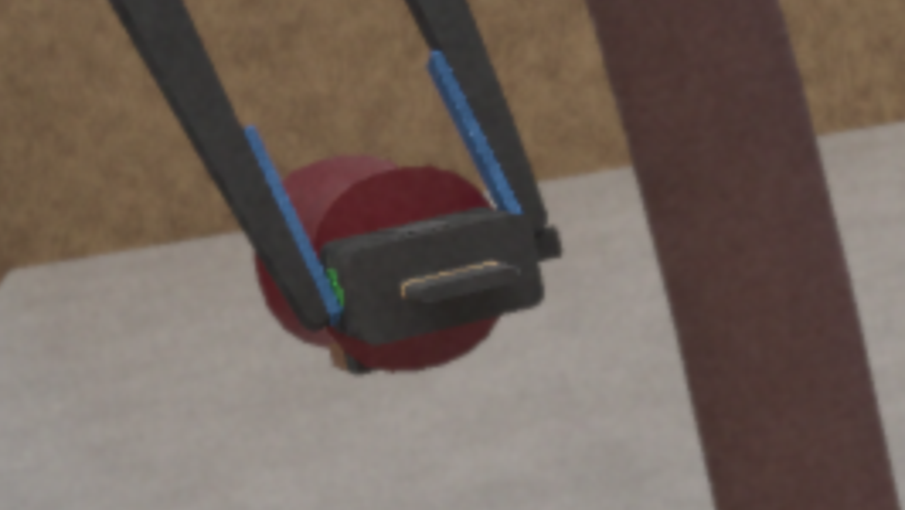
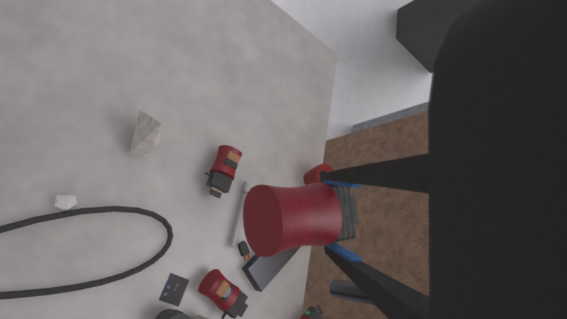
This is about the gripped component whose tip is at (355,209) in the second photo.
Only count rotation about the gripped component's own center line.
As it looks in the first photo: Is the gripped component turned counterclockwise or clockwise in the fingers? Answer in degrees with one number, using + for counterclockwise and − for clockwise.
-9
